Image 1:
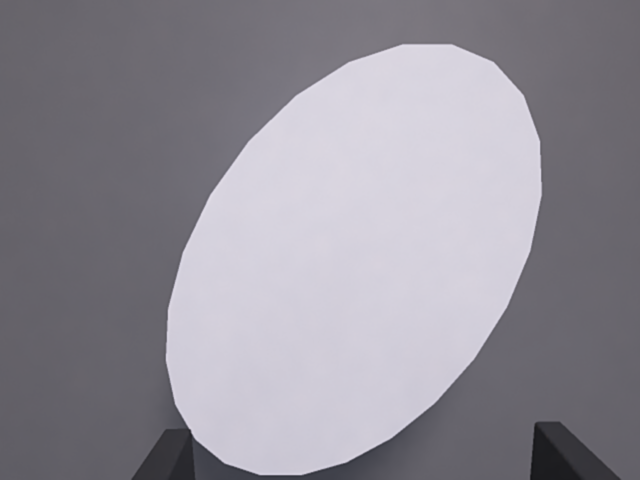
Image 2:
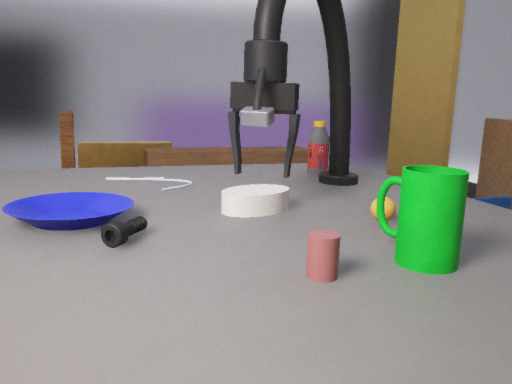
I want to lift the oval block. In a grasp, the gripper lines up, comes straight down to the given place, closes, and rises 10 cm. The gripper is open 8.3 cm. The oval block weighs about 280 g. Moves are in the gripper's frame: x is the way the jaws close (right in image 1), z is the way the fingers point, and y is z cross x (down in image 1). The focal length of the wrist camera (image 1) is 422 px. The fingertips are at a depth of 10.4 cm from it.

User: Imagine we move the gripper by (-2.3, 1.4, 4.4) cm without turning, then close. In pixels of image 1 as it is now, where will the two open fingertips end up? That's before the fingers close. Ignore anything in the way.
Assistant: (167, 417) and (401, 412)

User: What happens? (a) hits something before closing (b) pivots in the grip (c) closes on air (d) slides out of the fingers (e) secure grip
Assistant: d

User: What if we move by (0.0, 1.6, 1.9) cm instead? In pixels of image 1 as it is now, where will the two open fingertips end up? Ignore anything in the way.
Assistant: (216, 470) and (495, 464)
